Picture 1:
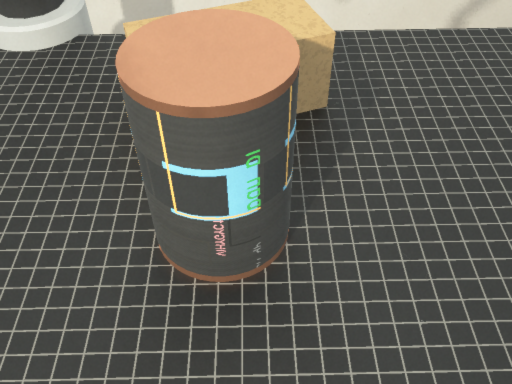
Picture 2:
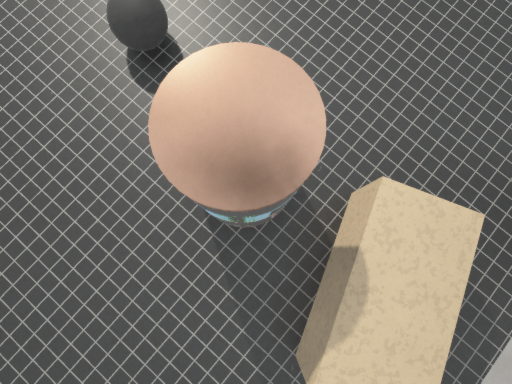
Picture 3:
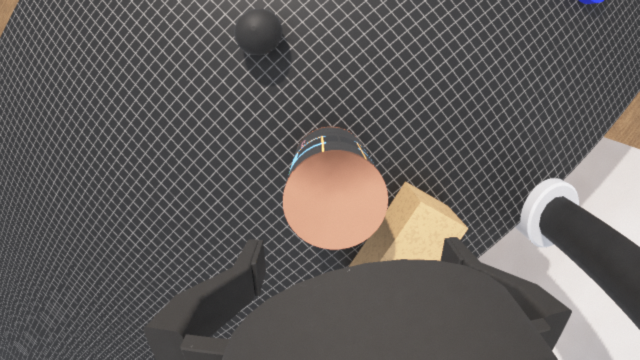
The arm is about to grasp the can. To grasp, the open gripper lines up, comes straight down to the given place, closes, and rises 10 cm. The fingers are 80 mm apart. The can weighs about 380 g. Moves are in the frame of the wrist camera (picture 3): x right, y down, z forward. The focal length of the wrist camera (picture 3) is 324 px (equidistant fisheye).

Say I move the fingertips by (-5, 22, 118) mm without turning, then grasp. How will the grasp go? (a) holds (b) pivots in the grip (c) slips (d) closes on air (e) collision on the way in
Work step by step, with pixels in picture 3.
Open fingertips: (284, 249) and (382, 248)
Their height above the table: 92 mm
Way in: clear.
Between the pads: nothing. They close 2 mm to the side of it.
Answer: d
